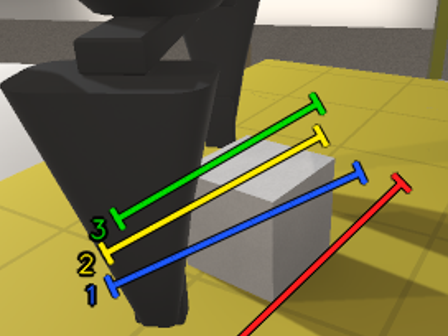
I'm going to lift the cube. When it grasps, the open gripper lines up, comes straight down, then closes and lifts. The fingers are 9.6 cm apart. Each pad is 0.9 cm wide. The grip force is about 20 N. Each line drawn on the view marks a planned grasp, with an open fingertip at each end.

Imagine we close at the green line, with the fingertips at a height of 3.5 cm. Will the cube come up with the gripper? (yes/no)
no
